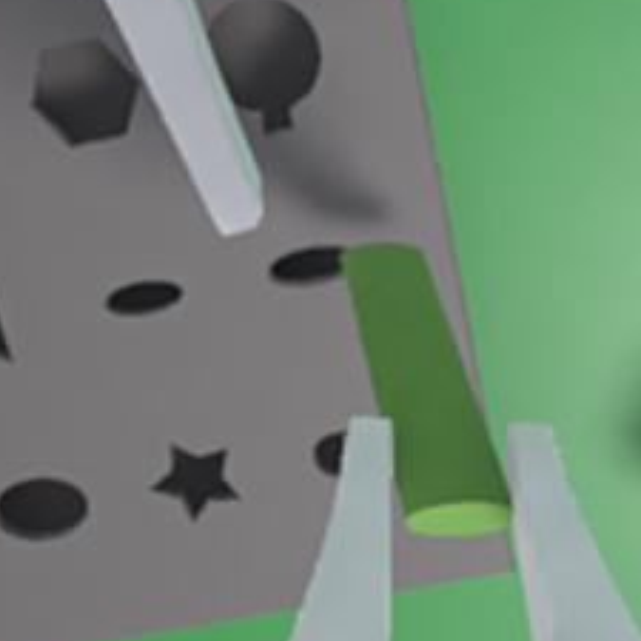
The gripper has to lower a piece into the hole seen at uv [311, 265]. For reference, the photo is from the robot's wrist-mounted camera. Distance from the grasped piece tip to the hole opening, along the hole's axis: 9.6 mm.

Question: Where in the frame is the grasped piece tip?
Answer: (382, 256)

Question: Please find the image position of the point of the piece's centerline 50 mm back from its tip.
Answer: (444, 459)

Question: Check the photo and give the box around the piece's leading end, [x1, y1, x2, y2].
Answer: [341, 242, 423, 269]

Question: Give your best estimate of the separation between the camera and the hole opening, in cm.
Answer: 20.4 cm

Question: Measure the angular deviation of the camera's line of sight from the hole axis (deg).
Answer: 17.7 degrees

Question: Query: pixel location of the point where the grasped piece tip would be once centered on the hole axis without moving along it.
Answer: (307, 285)

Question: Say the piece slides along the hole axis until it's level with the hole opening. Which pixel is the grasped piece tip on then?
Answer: (383, 237)

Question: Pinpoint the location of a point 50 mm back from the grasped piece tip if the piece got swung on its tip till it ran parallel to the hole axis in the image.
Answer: (377, 391)

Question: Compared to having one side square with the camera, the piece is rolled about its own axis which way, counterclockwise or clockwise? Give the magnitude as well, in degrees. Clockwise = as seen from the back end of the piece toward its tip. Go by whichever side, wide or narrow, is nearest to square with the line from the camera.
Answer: clockwise, 17.7 degrees

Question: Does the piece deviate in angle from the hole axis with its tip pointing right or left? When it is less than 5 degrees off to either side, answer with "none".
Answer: left

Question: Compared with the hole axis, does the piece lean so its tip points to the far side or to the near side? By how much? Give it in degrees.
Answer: near side, 9.1 degrees

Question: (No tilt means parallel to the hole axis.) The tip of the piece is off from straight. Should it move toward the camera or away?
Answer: away

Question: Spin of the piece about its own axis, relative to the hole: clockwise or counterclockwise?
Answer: clockwise

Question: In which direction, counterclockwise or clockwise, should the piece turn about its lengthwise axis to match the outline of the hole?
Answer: counterclockwise

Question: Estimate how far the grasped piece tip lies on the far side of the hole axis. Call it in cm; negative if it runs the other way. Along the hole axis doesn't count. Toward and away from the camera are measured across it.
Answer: -0.58

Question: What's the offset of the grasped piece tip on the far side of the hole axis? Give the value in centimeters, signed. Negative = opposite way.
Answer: -0.58

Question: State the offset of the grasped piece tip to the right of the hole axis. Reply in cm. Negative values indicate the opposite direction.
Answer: +1.01

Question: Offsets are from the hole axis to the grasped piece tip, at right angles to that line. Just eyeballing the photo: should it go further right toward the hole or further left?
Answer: It should go further left.
